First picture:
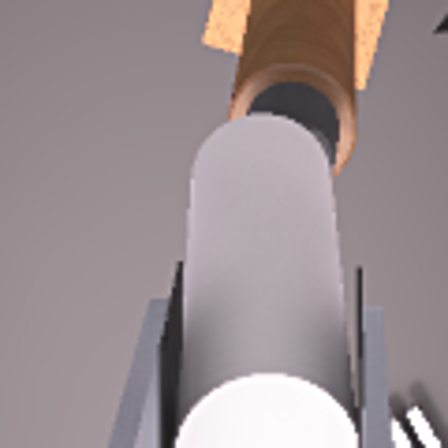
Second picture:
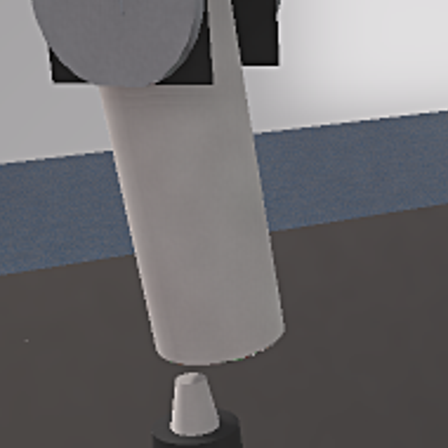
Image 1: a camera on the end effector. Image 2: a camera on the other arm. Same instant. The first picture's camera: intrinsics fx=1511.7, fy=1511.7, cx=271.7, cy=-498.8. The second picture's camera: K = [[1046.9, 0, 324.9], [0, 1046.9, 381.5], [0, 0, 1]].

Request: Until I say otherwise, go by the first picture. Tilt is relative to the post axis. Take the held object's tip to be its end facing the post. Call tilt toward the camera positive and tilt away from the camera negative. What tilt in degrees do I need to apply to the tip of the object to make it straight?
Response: -4°
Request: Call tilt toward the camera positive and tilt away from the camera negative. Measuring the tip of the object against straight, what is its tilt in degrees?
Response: +4°
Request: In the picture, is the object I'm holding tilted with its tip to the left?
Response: Yes
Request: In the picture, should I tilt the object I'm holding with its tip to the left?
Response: No
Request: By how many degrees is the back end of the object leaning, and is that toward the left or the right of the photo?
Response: 5°, toward the right.
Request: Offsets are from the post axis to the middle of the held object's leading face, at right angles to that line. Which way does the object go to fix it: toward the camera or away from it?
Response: Away from the camera, 3.4 mm.
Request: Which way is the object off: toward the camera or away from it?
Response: Toward the camera, 3.4 mm.
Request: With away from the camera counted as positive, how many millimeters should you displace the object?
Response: 3.4 mm
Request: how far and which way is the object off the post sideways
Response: 3.5 mm left
